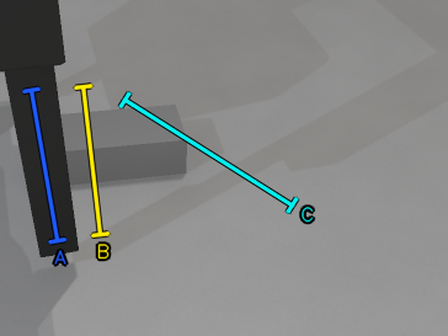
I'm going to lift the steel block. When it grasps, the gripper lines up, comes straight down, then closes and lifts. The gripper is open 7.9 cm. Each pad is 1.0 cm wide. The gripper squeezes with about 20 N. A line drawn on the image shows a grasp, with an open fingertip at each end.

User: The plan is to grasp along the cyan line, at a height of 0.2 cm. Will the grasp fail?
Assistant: Yes.
